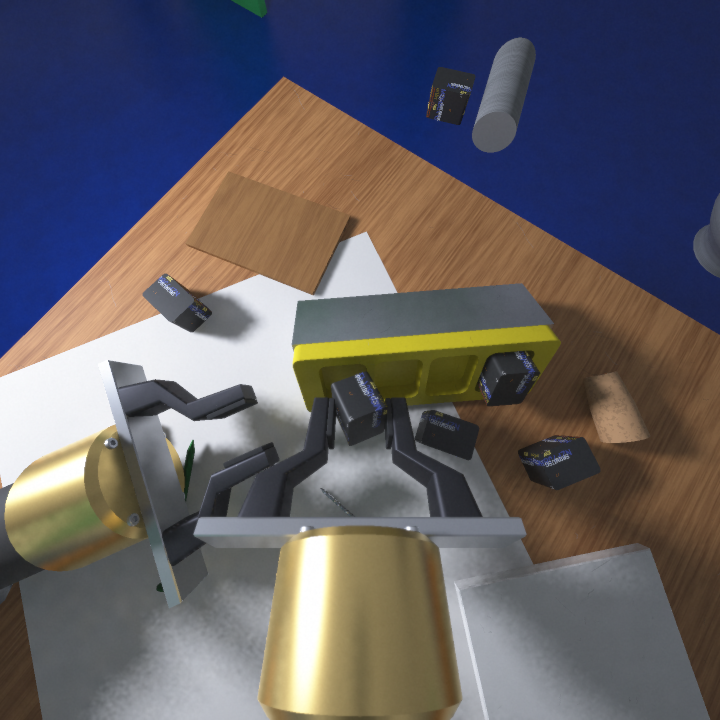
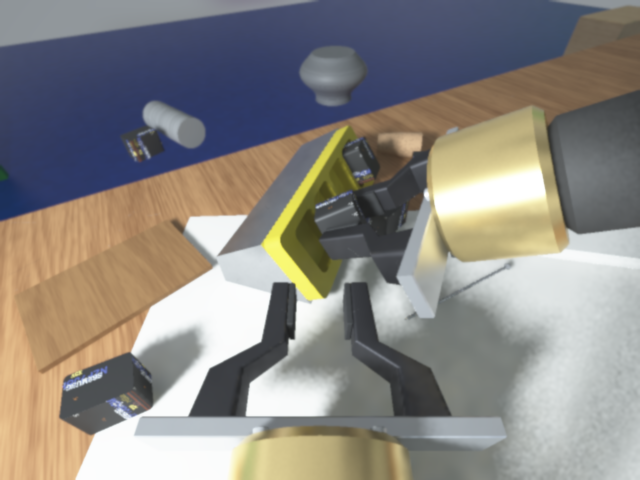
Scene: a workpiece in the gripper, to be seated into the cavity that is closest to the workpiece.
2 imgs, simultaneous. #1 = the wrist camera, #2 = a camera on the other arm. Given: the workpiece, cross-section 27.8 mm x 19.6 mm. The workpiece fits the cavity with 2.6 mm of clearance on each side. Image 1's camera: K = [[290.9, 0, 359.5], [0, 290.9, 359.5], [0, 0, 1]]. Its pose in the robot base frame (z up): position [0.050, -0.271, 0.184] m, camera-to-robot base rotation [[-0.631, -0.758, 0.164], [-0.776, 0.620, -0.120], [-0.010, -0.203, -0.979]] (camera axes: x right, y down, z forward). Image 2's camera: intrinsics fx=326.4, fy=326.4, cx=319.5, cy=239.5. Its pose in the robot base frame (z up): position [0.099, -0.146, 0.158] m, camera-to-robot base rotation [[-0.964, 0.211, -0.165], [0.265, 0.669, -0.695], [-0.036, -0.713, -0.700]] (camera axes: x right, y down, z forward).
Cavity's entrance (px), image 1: [344, 385]
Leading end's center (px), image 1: [350, 392]
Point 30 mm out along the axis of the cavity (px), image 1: [346, 435]
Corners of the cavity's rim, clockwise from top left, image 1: [317, 367], [366, 363], [368, 400], [326, 404]
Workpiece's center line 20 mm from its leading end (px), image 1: [366, 425]
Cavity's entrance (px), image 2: [317, 240]
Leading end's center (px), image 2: [326, 230]
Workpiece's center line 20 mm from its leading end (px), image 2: [359, 217]
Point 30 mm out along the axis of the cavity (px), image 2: [362, 229]
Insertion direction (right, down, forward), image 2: [-0.79, 0.19, 0.58]
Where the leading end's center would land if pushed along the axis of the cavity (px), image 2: [316, 233]
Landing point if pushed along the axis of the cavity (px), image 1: [349, 381]
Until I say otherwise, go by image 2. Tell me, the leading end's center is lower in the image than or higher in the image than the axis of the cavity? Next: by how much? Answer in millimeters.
Higher, 4 mm
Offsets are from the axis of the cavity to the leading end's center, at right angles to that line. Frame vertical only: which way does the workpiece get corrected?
Toward the bottom
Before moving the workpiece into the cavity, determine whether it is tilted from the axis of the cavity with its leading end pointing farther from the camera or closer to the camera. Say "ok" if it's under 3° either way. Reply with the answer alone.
Closer
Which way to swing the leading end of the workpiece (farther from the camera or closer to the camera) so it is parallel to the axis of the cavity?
Farther
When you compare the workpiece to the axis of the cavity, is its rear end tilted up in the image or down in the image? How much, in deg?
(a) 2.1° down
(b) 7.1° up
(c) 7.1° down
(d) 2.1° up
b
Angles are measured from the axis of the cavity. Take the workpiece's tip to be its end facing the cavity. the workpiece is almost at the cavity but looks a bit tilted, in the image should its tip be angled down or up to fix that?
its tip should be angled up.
